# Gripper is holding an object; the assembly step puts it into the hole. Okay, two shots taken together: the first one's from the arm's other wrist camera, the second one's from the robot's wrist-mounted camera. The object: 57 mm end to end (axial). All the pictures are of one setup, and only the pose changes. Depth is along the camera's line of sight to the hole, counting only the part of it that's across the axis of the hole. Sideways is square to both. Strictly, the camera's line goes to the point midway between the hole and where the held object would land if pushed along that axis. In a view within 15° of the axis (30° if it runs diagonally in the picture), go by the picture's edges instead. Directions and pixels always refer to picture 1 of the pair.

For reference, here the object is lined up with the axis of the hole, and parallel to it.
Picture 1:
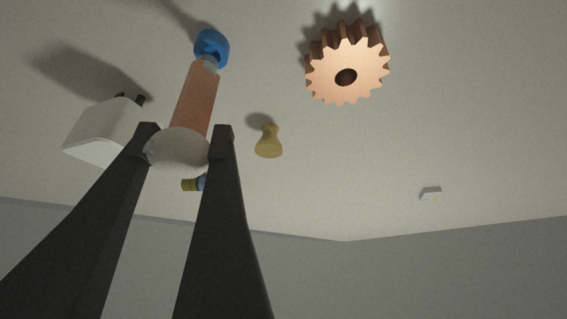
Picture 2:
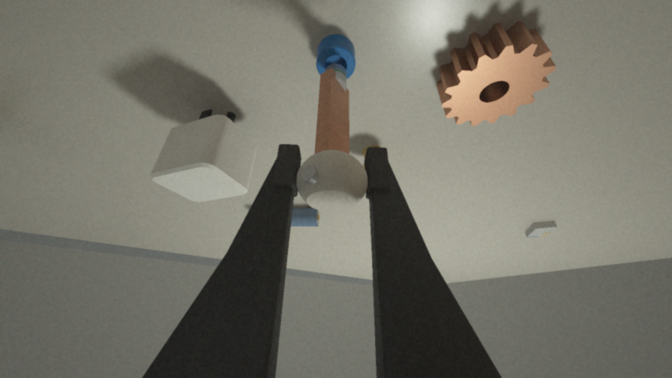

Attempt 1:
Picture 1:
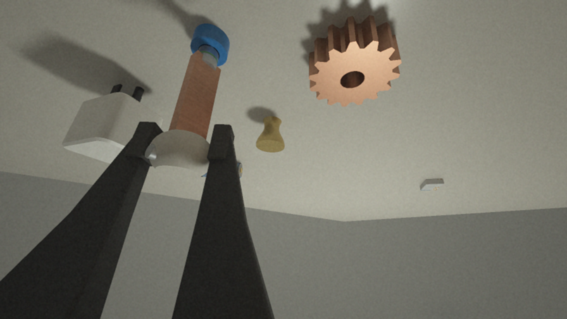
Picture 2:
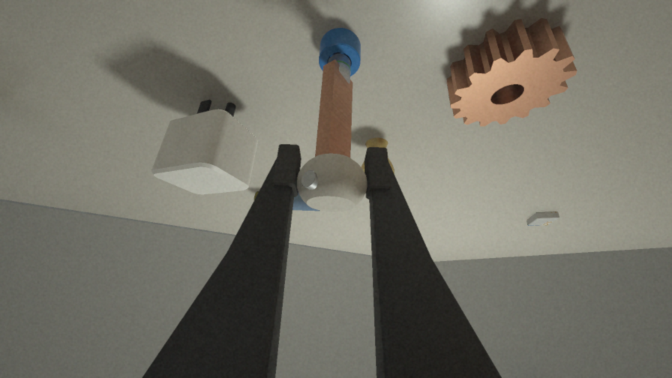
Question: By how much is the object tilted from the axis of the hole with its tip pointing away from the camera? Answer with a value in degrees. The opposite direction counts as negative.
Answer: 0

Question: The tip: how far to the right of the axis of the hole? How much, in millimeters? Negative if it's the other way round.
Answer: 0.0

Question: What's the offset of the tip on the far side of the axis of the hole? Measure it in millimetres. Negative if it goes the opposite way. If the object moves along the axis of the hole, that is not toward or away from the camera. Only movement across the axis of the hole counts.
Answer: 0.0

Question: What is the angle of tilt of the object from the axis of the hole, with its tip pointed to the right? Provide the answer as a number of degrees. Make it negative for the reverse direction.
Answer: 0

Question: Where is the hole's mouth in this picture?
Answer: [209, 53]

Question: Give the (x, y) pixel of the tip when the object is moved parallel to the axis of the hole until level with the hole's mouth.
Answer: [208, 53]

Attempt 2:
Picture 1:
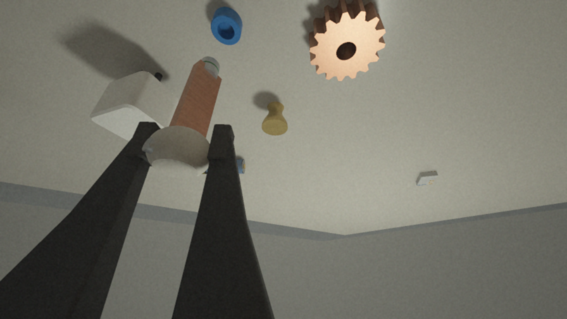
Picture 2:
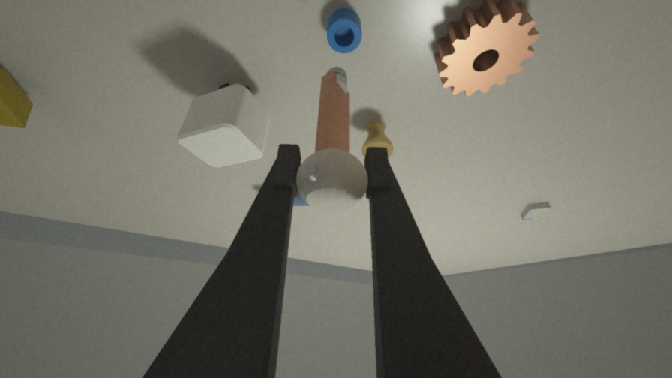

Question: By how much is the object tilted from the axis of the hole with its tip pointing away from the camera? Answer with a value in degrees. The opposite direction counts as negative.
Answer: 2

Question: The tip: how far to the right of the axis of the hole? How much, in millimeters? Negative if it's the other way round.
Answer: -2.7

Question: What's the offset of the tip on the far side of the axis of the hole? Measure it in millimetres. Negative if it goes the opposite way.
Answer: 1.5

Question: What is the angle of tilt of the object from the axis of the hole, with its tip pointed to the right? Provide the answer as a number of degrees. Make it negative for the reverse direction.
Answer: 1

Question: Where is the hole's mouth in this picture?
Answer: [225, 31]

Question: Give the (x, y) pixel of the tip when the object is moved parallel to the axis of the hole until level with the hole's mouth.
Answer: [220, 31]

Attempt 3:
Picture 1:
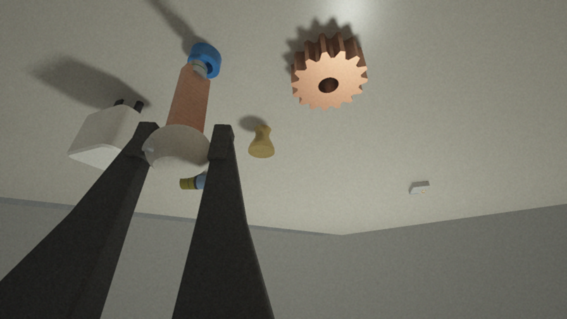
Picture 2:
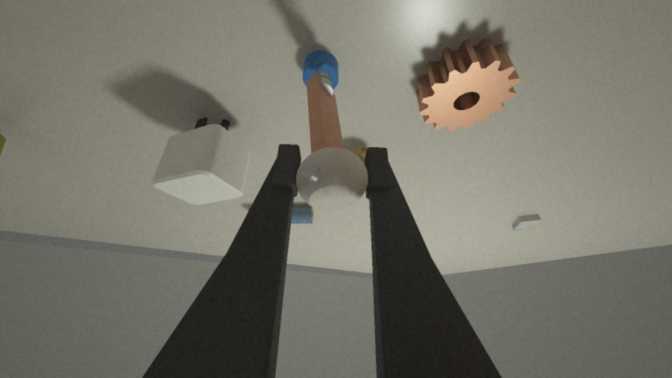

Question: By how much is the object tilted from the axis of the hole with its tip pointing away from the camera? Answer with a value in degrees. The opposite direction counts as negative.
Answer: 8

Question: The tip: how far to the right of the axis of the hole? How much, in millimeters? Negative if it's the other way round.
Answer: -2.5

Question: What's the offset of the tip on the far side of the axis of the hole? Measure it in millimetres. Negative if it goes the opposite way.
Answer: -4.9

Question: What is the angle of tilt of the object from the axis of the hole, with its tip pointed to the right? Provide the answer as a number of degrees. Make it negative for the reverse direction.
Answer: -2

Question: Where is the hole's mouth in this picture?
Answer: [203, 67]

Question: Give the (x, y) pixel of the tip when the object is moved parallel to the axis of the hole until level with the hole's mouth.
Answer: [200, 57]

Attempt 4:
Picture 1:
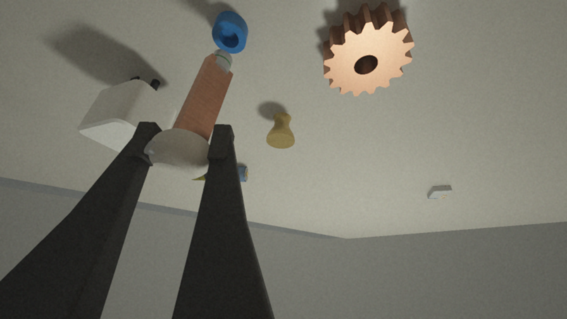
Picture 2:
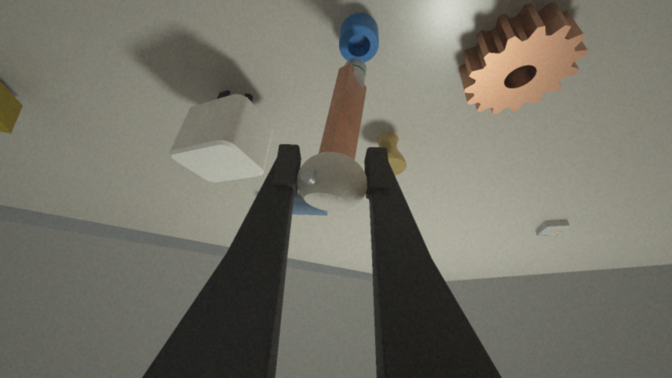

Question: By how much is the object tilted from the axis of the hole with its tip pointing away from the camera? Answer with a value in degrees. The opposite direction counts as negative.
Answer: -6

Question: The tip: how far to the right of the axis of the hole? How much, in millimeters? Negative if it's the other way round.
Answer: 0.0

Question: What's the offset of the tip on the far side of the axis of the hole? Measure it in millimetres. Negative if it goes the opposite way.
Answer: 2.0

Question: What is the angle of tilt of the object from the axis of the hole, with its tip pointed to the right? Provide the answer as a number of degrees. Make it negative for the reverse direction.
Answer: 4

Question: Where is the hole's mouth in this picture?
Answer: [228, 38]

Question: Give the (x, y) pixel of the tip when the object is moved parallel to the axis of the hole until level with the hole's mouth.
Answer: [227, 42]
